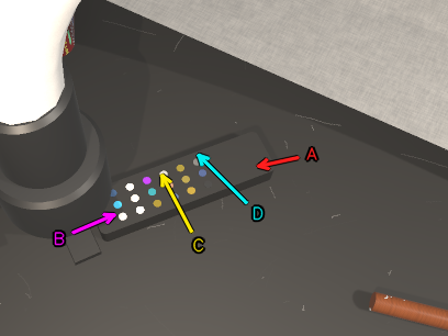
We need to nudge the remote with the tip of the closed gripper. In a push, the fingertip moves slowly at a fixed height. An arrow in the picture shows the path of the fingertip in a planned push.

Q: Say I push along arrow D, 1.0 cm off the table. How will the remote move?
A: It slides, and turns counterclockwise by about 30° (seen from above).
